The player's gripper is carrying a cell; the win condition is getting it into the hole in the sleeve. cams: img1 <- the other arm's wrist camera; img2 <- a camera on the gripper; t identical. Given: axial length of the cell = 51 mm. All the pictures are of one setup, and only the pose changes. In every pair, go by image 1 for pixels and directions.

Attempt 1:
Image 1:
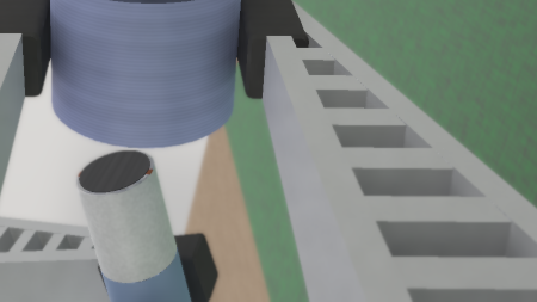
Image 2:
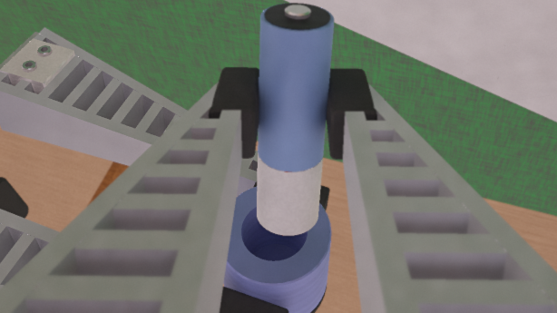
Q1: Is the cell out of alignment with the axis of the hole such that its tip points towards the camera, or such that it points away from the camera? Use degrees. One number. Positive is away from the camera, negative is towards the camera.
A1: 3

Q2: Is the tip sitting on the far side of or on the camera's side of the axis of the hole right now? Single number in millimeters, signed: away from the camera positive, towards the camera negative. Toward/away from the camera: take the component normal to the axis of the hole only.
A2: 5.1
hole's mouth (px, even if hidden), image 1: [142, 100]
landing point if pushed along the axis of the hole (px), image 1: [115, 85]

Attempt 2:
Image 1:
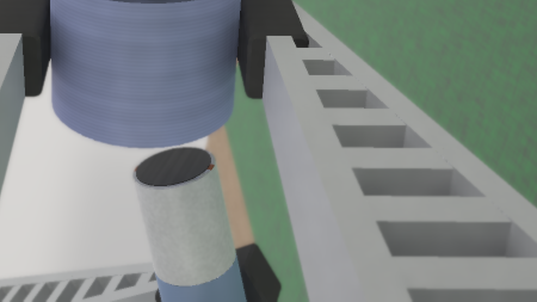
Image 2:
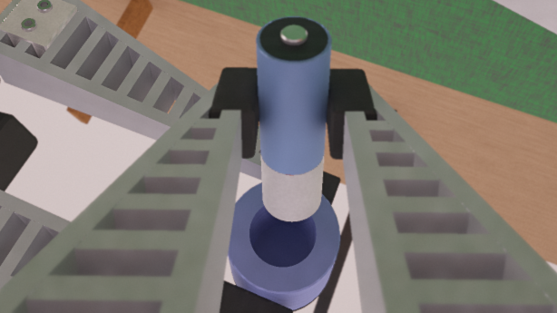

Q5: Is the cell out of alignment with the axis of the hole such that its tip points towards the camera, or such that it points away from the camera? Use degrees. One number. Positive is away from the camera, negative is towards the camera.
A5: 7
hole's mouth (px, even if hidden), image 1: [142, 100]
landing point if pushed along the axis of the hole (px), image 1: [175, 101]

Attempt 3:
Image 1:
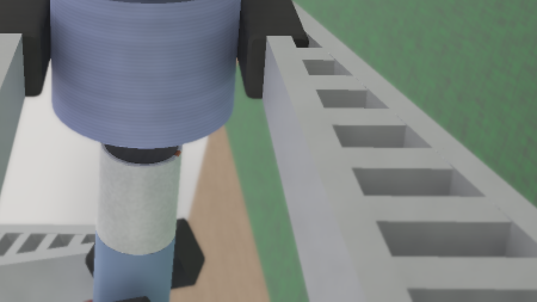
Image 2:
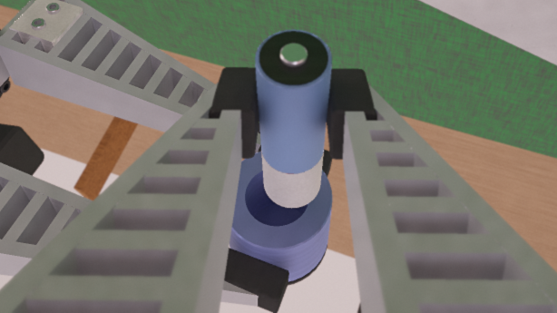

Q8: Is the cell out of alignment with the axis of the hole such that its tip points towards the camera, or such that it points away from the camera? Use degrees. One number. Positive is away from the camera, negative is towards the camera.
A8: -1

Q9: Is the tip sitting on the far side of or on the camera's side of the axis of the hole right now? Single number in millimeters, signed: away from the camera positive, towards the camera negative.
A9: 4.2
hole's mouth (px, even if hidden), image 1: [142, 100]
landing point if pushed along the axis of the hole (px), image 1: [142, 88]

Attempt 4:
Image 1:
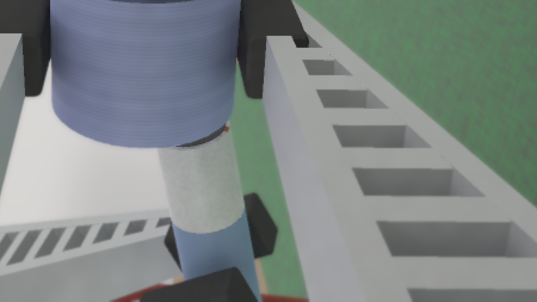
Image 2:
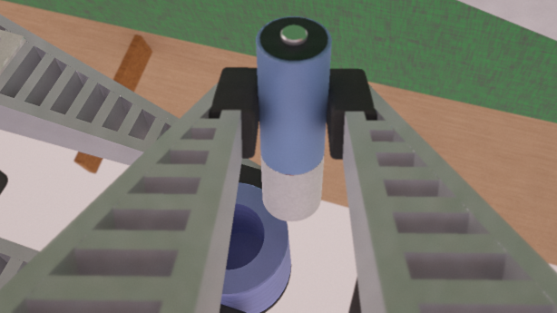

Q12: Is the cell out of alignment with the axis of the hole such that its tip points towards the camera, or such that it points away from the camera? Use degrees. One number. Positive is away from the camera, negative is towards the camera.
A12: 1

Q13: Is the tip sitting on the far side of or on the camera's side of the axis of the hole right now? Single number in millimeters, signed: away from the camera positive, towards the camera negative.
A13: 14.3
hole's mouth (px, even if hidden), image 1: [142, 100]
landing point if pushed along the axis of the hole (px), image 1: [194, 64]

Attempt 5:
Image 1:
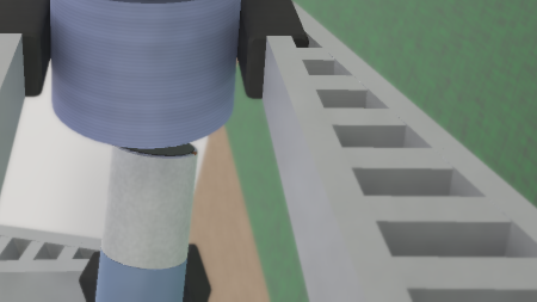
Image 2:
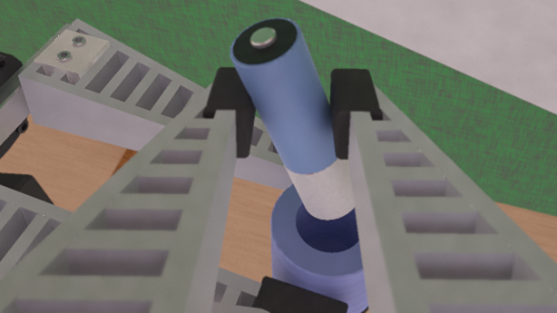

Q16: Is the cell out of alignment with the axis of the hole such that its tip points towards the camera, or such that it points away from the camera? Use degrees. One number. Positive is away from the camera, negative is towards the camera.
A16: 17

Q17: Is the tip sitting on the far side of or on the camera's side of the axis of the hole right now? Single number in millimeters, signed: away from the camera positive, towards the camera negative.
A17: -0.5
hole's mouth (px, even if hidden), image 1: [142, 100]
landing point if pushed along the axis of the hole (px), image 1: [156, 102]
